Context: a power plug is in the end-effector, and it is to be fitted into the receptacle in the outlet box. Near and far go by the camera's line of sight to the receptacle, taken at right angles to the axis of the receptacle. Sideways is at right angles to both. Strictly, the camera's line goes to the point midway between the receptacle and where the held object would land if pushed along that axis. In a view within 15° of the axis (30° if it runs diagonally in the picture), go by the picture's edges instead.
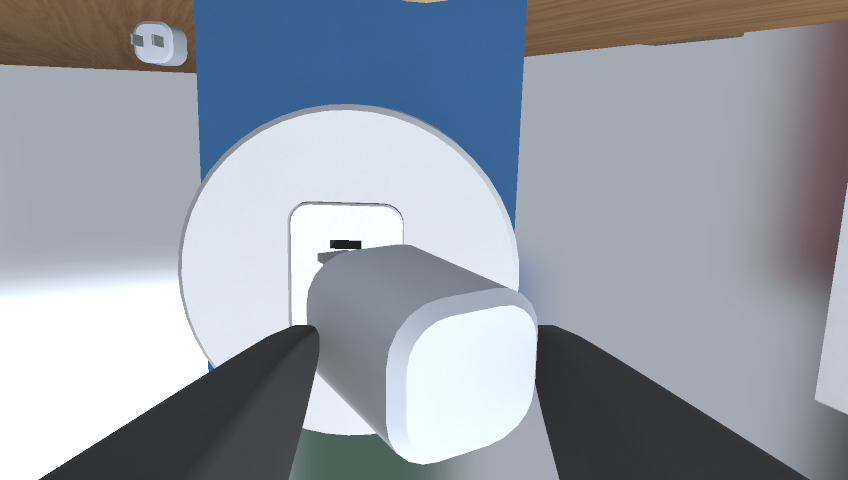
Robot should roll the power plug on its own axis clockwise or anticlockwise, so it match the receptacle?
clockwise
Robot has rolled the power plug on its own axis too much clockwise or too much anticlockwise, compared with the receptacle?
anticlockwise
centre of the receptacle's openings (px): (345, 273)
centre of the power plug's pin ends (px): (332, 285)
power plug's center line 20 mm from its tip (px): (377, 315)
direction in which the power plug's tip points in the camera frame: [-0.51, -0.21, 0.83]
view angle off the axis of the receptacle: 16 degrees
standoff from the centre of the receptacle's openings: 9.7 mm
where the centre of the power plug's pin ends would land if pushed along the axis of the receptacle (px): (338, 273)
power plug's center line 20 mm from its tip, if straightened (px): (316, 315)
